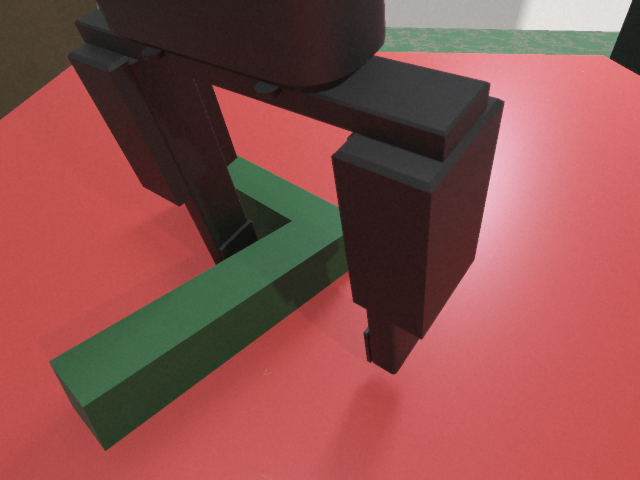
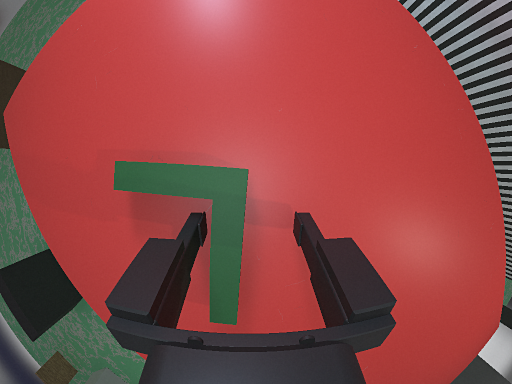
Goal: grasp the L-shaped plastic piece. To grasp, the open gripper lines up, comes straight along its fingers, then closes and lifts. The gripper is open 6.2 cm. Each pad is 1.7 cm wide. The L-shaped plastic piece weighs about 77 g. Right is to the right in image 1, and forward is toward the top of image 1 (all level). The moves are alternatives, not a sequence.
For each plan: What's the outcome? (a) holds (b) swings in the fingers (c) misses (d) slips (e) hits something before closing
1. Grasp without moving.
a
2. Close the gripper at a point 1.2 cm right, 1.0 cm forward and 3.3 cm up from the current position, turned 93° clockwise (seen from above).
c
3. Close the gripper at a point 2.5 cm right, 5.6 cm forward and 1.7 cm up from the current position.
c
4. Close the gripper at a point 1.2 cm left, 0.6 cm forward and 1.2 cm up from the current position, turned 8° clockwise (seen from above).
a
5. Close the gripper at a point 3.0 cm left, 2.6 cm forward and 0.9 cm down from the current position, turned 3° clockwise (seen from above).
e
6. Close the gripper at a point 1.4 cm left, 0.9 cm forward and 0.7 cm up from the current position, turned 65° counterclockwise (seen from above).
e
